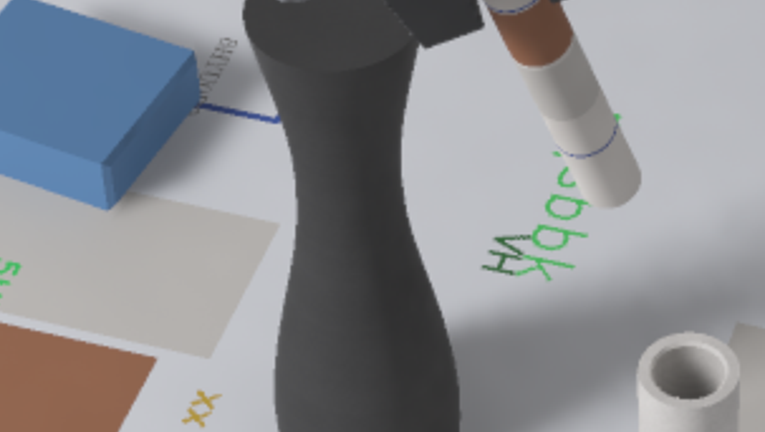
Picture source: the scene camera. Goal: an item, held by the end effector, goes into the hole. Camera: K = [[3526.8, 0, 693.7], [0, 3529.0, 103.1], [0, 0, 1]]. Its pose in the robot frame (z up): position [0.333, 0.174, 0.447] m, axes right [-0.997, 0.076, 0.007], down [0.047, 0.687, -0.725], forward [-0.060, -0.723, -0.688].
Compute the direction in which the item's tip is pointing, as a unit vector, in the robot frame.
[-0.26, -0.21, -0.94]
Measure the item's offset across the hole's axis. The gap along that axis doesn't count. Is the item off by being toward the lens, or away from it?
Away from the lens, 7.8 mm.
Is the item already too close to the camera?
No
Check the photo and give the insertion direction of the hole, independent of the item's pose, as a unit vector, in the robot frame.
[0.00, 0.00, -1.00]
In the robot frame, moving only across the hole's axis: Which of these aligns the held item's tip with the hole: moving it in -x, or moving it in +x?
-x
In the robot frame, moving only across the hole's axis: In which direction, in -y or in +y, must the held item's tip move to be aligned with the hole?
+y
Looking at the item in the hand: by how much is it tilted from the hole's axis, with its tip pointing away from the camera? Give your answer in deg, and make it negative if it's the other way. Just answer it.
14
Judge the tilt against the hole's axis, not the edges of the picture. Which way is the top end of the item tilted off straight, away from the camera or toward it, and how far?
Toward the camera, 14 degrees
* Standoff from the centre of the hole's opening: 36.3 mm
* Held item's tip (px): x=611, y=181
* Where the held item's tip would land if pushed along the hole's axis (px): x=613, y=335
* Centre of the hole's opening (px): x=689, y=370
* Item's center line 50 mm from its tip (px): x=526, y=10
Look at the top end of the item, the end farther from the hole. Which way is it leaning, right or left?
Left
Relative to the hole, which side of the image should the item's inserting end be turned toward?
Left
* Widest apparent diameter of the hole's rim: 72 px
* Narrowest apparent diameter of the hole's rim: 53 px
